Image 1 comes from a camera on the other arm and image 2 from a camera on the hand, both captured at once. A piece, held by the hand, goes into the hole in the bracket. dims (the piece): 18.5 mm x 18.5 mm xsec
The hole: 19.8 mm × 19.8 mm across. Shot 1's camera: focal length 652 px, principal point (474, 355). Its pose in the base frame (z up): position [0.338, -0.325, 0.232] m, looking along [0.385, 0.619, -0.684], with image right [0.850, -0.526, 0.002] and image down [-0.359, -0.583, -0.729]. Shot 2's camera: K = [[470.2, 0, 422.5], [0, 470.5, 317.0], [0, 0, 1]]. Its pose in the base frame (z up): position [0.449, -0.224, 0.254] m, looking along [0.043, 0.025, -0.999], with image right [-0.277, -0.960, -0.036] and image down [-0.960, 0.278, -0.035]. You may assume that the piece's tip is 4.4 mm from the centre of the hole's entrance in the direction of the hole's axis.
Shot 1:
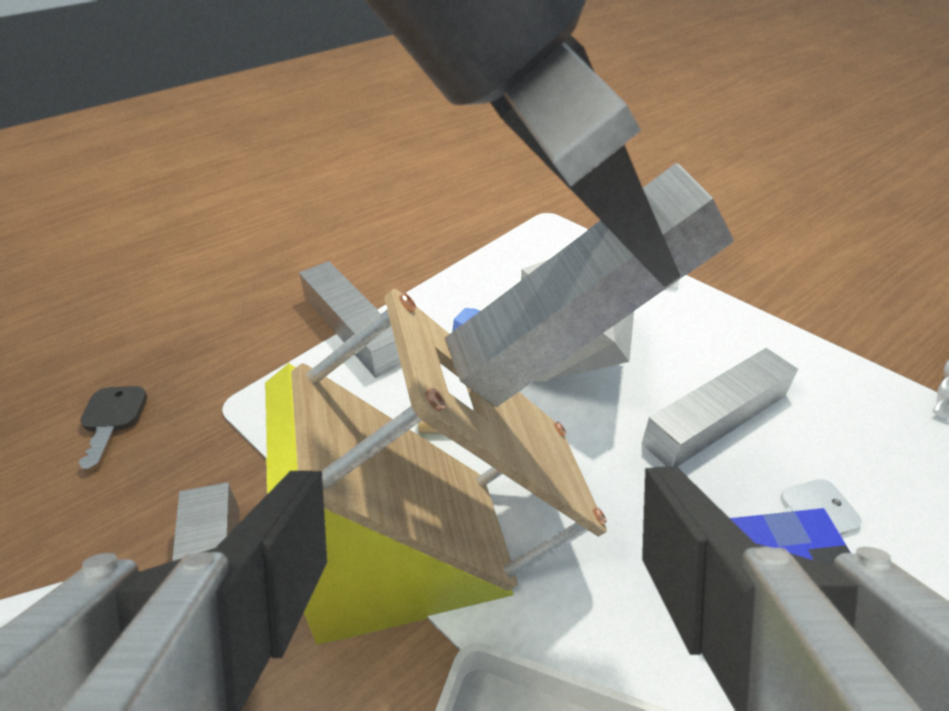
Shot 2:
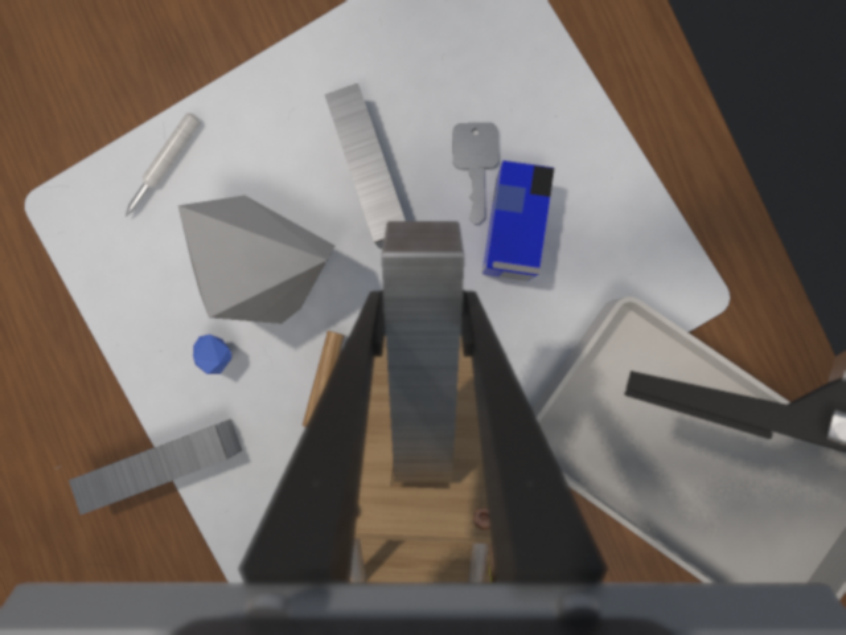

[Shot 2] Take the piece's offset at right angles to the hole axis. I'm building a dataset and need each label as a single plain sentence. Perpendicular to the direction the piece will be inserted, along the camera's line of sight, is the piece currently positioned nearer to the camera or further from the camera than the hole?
It is positioned nearer to the camera.
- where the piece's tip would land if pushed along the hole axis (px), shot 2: (422, 468)
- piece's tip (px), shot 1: (469, 373)
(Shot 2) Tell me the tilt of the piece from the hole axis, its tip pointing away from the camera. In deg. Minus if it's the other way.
0
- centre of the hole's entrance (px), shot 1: (461, 383)
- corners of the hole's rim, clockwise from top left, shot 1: (434, 346), (472, 376), (488, 421), (449, 392)
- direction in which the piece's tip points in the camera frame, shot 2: [0.00, 0.82, 0.57]
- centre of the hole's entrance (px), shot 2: (421, 462)
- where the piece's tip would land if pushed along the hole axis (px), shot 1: (457, 381)
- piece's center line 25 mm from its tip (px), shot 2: (422, 406)
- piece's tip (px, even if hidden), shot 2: (422, 459)
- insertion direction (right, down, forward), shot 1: [-0.78, 0.57, 0.27]
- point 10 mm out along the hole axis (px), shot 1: (487, 365)
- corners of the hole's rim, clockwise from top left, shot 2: (395, 439), (450, 441), (450, 489), (390, 486)
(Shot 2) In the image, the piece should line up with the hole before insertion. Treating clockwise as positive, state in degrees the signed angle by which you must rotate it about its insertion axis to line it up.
+3°
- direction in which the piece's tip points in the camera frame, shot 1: [-0.78, 0.57, 0.27]
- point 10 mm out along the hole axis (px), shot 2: (421, 443)
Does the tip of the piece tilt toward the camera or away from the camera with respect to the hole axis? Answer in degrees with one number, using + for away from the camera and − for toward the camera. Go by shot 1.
0
